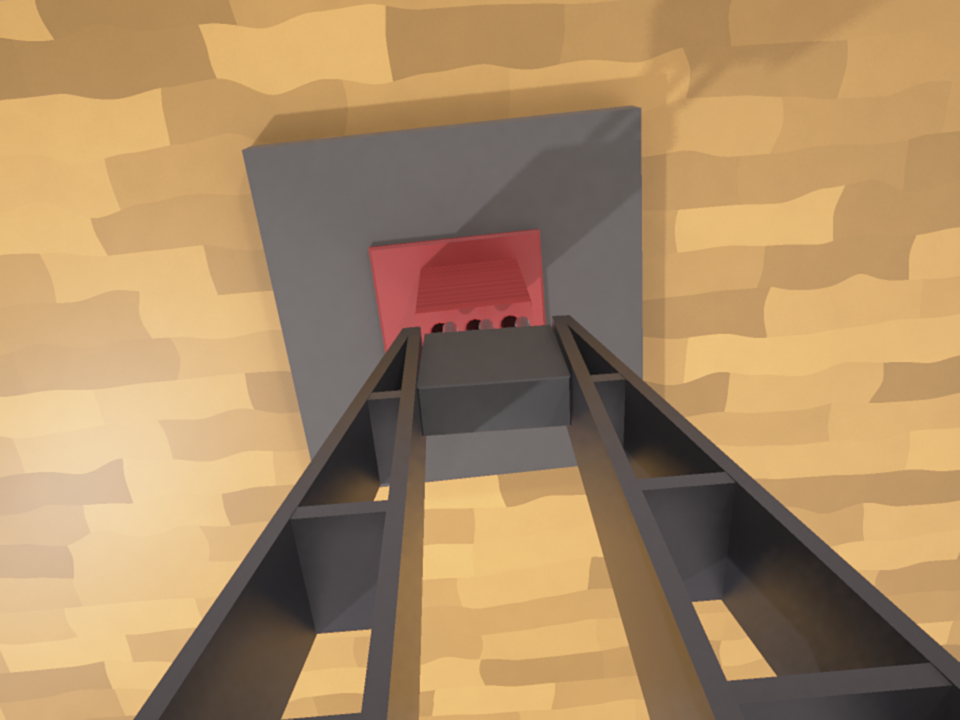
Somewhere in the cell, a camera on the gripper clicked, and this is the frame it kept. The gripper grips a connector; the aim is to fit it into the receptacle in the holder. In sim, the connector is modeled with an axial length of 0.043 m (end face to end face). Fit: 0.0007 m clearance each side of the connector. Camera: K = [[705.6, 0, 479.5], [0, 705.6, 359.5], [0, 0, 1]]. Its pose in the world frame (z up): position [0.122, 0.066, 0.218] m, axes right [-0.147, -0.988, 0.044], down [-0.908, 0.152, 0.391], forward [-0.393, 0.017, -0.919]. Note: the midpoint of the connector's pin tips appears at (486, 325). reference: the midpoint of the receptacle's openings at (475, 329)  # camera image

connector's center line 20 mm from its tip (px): (489, 357)
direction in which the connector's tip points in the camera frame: [-0.03, -0.36, 0.93]
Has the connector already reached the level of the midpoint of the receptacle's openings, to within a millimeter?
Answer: no
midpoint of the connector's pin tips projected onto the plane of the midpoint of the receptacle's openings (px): (485, 319)
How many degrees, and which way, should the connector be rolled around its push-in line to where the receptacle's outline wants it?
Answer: 2° counterclockwise.
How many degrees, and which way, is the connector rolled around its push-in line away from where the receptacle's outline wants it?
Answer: 2° clockwise.
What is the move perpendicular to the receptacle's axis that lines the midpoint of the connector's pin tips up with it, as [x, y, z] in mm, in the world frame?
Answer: [-2.0, 2.5, 0.0]
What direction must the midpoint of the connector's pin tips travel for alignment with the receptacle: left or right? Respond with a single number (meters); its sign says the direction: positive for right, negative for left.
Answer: -0.0025
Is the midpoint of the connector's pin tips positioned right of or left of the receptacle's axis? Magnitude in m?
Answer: 0.0025 m right
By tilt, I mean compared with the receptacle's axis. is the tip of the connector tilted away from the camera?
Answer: yes
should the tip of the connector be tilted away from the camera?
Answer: no
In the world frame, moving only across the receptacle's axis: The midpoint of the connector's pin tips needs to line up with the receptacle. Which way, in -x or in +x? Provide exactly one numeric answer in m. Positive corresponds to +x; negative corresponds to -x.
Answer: -0.0020
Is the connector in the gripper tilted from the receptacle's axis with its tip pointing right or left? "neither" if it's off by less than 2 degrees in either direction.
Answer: neither
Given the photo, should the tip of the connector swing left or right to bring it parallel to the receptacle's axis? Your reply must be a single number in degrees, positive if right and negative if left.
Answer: -1
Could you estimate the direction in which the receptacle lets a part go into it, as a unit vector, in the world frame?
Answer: [0.00, 0.00, -1.00]
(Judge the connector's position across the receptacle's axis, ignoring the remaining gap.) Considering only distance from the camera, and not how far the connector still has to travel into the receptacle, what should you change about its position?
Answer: Move it farther from the camera
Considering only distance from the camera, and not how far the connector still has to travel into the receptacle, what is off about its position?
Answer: It is too close to the camera
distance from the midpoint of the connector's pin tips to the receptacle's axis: 0.0032 m
